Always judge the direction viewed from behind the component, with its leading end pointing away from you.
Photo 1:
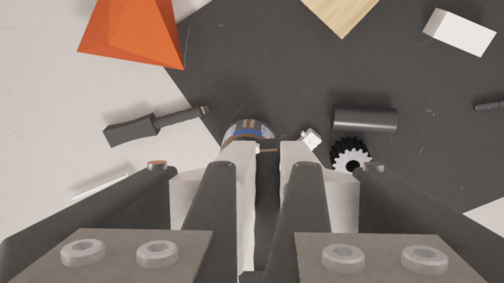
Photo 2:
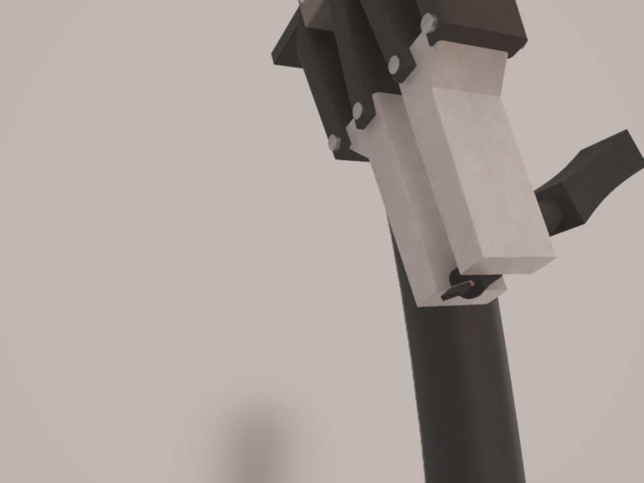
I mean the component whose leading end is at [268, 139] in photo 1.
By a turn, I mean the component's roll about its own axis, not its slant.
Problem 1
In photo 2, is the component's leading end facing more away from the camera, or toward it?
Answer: Toward
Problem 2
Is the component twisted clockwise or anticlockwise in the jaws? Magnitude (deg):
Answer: Anticlockwise, 12°
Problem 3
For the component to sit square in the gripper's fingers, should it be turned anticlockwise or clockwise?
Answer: Clockwise
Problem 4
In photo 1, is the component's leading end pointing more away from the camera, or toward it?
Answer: Away
